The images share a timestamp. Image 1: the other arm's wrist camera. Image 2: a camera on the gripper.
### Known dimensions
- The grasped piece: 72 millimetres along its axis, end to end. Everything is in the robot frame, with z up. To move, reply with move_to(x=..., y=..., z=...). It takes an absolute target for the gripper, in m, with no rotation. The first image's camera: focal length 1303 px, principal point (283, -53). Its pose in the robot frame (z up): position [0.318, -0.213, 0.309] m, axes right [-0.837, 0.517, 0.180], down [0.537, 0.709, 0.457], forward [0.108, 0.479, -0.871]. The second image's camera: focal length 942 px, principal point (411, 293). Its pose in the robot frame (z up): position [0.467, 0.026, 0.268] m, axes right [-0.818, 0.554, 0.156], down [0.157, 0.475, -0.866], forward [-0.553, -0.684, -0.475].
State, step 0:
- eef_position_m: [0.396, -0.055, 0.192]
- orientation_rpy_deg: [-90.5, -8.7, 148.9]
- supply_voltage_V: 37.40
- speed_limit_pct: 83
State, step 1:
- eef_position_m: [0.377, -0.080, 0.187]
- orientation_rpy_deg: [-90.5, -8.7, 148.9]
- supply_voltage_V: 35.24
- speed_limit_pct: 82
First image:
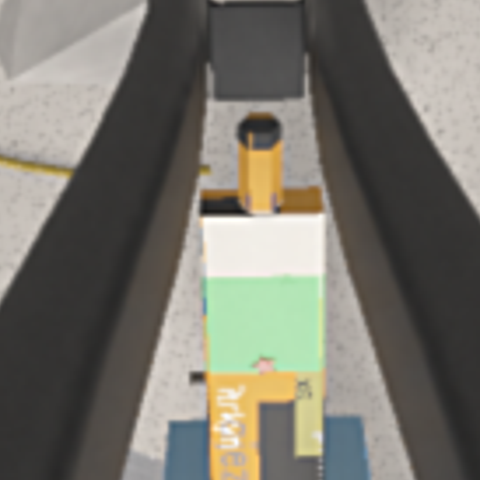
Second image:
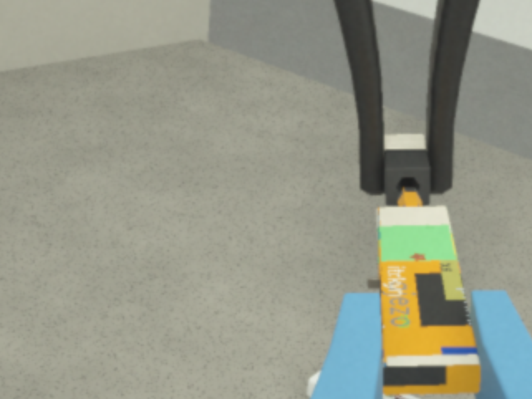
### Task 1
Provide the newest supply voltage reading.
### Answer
35.24 V

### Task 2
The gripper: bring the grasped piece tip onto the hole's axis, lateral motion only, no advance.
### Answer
move_to(x=0.377, y=-0.080, z=0.187)
